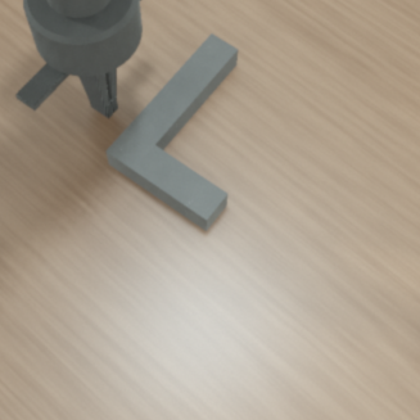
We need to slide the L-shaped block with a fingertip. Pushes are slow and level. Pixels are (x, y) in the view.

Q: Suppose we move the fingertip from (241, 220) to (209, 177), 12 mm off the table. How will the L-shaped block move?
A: It slides along with almost no turn.
